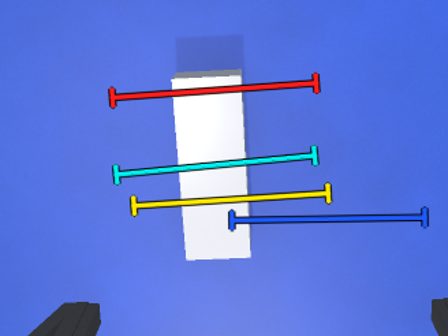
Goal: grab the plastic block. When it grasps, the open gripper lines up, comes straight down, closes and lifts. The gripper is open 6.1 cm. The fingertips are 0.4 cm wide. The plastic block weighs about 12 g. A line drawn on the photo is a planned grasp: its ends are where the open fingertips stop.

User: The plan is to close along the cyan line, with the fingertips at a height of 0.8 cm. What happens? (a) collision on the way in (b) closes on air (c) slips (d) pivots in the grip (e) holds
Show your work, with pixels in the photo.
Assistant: Open fingertips: [116, 174] and [314, 155]
Way in: clear.
The fingers overlap it by 0.4 cm from their tips.
Width at the pads: 1.9 cm
Once gripped, the pads press on it head-on.
Weight: about 12 g
Center of mass: [213, 165], 0.1 cm horizontally from the middle of where it's gripped
The pads can hold that.
Answer: e
